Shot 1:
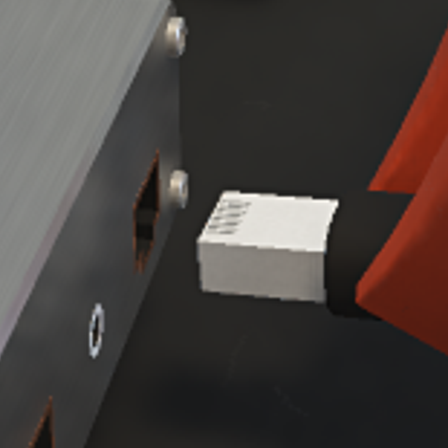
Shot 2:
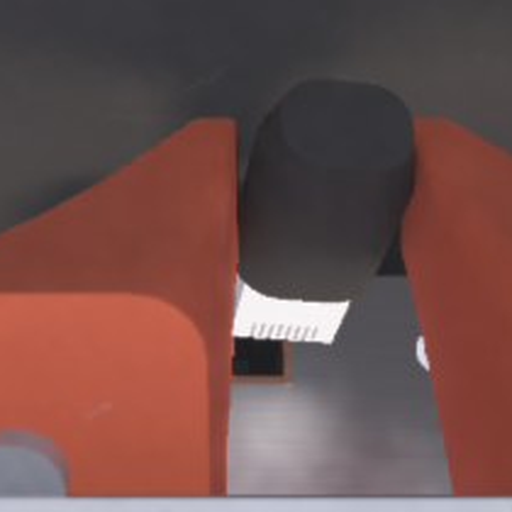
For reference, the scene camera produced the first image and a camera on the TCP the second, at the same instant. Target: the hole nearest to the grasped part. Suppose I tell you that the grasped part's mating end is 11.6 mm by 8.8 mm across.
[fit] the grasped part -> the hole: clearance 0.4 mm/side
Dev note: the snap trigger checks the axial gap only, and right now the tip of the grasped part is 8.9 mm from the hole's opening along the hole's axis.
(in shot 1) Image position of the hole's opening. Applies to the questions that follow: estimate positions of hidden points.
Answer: x=146, y=211

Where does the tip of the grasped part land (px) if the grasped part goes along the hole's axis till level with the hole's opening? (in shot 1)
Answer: x=137, y=232

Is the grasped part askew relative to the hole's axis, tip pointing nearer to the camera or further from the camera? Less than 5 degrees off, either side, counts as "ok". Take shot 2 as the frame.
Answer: ok

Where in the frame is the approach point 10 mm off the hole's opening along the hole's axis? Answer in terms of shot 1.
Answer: x=228, y=219

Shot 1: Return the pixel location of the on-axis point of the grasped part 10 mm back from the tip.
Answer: x=295, y=247

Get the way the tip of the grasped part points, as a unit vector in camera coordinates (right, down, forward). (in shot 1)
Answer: [-0.94, -0.06, 0.33]

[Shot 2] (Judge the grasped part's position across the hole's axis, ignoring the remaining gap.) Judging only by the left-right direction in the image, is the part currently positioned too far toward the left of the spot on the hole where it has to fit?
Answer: No

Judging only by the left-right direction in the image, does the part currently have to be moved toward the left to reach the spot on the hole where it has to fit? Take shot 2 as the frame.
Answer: Yes

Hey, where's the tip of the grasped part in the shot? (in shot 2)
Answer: x=280, y=313

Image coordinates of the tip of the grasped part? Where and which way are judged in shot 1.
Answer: x=211, y=240

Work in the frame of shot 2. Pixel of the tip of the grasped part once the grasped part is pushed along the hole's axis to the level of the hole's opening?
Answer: x=274, y=349

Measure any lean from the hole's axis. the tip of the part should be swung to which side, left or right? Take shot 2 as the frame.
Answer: right

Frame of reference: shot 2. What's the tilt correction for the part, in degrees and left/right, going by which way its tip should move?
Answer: 5° right

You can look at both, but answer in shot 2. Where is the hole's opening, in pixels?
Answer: x=232, y=347

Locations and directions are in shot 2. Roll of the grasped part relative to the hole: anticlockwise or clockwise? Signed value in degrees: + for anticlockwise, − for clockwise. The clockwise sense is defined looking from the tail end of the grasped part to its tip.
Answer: -1

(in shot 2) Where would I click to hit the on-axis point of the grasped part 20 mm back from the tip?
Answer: x=311, y=226

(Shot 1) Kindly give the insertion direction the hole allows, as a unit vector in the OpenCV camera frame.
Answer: [-0.97, -0.08, 0.23]
